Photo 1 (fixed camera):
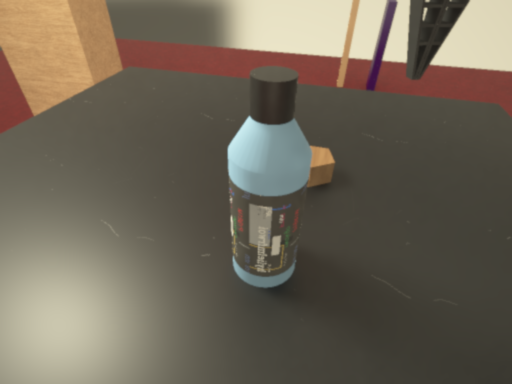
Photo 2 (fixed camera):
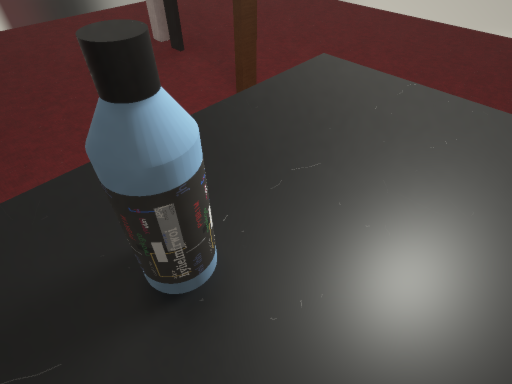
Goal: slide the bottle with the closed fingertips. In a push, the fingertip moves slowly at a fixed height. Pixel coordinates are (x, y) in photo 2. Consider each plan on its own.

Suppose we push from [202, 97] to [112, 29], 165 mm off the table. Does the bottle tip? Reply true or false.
true

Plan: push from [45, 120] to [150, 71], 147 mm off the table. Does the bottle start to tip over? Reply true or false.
true

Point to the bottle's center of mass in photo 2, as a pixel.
[162, 198]
